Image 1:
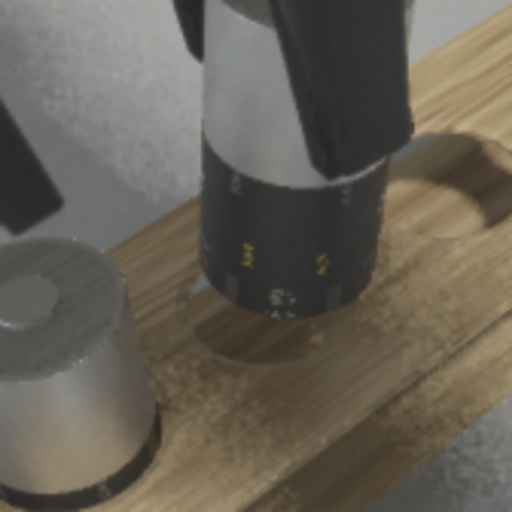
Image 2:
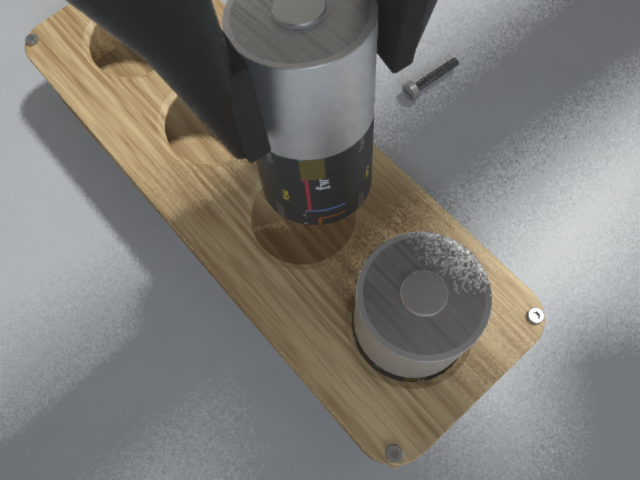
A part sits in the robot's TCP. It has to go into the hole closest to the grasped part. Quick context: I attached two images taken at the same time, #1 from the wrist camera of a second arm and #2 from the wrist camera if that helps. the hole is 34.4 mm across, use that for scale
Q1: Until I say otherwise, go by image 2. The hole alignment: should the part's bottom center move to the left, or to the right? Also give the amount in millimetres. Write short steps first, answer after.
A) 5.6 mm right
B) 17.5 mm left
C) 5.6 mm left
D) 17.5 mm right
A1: Bottom at [316, 178], hole at [303, 213]
Gap along the axis ≈ 15.7 mm
Pushed straight in, it lands at [318, 199]
Its miss has a component of 17.2 px to the right
Scale that way ≈ 3.08 px/mm
Offset = 17.2 / 3.08 = 5.6 mm
Answer: C
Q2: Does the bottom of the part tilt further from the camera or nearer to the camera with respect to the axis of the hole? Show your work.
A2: If it were straight, the part would be seen about 26° from end-on
It's seen about 35° from end-on
Its tail end leans 35 - 26 = 9° further from the camera, so its bottom points nearer to the camera
Answer: Nearer
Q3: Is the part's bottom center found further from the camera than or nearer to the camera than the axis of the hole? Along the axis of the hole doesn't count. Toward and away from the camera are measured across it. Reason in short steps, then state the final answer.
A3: Image 2: bottom at [316, 178], hole at [303, 213]
Image 1: bottom at [287, 255], hole at [272, 295]
Let g be the gap along the axis, d the offset away from image 2's camera, and s the offset to the right in image 2
s ≈ 5.6 mm
In image 2 it looks 9.6 mm out along the axis: 0.39 g + 0.92 d - 0.03 s = 9.6
In image 1 it looks 6.9 mm out along the axis: 0.69 g - 0.01 d - 0.72 s = 6.9
Solving: g = 15.9 mm, d = 3.9 mm
Answer: Further
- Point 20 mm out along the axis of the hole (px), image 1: [261, 221]
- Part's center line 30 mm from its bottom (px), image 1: [298, 130]
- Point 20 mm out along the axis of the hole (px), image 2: [298, 186]
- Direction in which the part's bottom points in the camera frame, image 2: [0.07, 0.49, 0.87]
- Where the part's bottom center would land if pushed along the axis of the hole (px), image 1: [294, 312]
